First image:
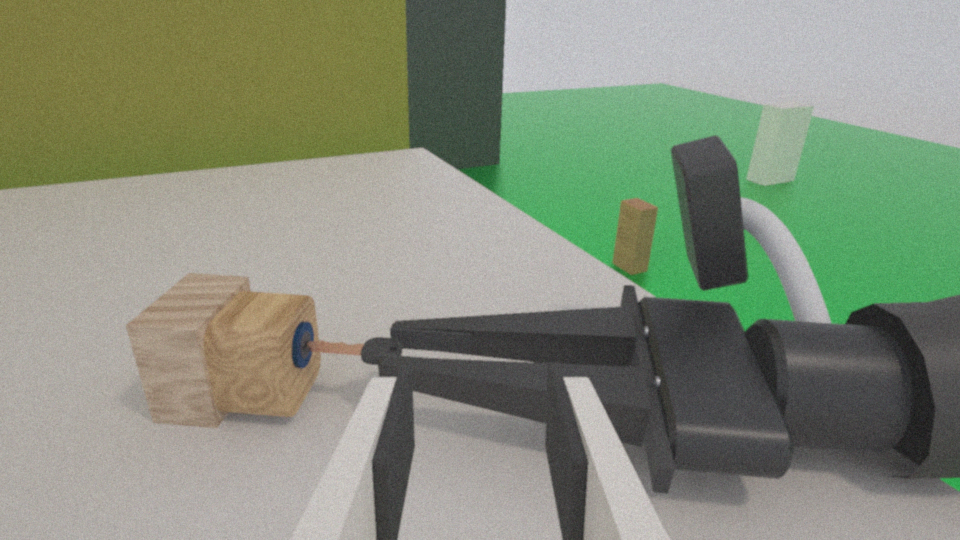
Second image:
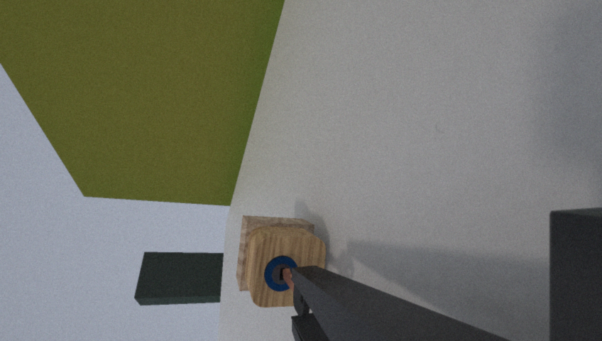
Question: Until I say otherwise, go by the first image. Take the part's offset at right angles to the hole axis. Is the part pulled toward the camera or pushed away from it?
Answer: pushed

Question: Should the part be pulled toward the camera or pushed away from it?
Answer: pulled
